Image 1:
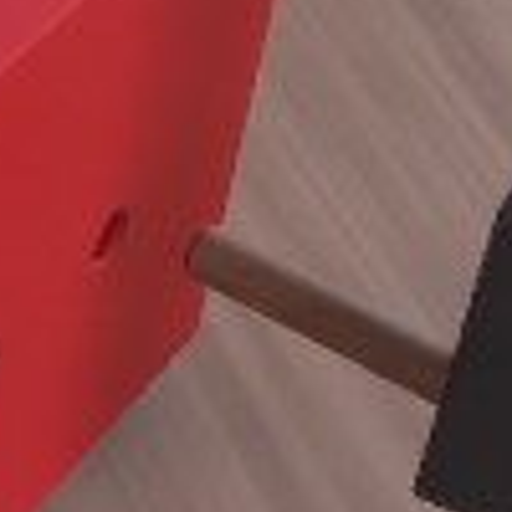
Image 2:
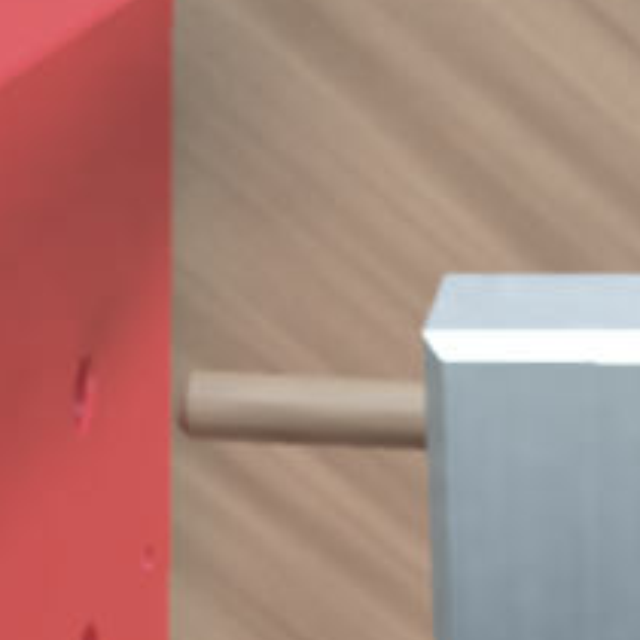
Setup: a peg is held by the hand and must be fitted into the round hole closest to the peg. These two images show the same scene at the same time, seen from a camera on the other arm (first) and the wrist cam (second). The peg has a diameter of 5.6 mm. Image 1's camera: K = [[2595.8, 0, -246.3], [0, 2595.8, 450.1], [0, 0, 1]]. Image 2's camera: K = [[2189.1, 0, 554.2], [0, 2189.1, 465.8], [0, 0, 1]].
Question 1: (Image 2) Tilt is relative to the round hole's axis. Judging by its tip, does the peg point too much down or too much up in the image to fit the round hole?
down

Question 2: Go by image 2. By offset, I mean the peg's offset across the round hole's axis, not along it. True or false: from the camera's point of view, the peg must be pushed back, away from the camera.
True

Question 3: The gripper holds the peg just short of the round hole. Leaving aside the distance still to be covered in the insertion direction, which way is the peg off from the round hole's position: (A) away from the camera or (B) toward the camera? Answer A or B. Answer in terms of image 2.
B

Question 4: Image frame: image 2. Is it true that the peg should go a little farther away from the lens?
Yes
